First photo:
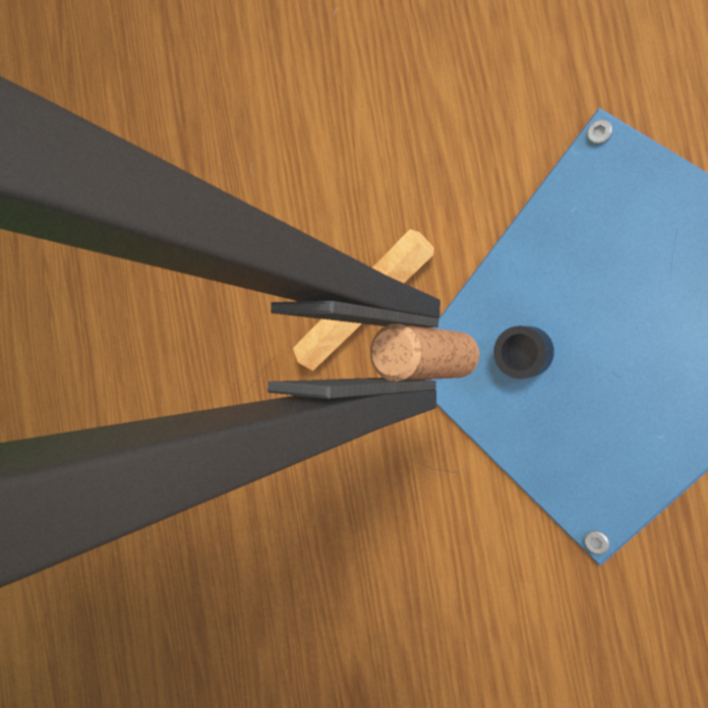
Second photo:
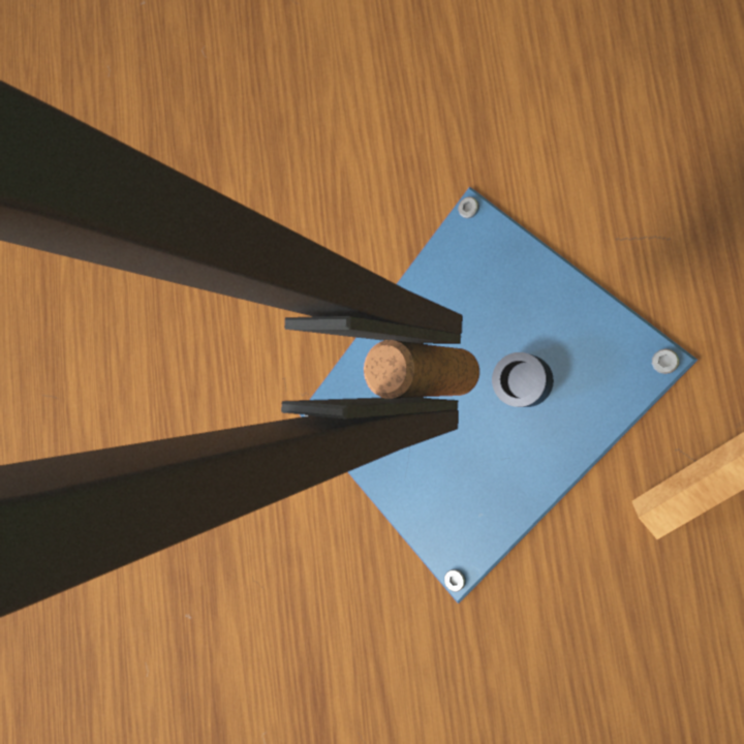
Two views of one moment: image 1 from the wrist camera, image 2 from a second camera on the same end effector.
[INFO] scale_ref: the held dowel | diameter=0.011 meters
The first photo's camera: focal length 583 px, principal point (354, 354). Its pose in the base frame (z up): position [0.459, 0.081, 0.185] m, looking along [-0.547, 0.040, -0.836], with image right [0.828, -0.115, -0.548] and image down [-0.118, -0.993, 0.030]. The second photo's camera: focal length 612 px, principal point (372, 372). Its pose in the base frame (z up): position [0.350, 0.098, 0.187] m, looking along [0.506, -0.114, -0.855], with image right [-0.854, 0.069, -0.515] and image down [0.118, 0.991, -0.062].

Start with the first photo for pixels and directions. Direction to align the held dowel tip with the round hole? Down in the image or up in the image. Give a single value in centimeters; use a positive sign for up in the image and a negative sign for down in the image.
-0.07

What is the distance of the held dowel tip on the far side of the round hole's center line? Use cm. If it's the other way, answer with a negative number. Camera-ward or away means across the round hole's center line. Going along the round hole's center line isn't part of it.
0.04

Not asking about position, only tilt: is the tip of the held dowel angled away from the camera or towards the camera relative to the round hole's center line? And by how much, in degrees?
away, 1 deg

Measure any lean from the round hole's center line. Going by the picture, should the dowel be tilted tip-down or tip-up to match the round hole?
tip-up

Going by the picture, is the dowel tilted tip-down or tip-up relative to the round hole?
tip-down
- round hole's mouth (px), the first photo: (519, 352)
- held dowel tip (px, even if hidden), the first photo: (458, 354)
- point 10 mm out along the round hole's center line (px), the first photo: (508, 353)
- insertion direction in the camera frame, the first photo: [0.55, -0.03, 0.84]
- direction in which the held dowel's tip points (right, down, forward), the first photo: [0.53, 0.02, 0.85]
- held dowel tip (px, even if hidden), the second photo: (459, 372)
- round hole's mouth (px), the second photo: (518, 379)
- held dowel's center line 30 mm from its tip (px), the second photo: (394, 369)
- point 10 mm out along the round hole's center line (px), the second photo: (507, 377)
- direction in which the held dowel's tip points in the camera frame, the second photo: [0.53, 0.02, 0.85]
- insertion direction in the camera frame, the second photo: [0.52, 0.06, 0.85]
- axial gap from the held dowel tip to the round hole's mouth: 4.48 cm
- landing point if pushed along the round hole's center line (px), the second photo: (519, 381)
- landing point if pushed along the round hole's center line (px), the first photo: (517, 350)
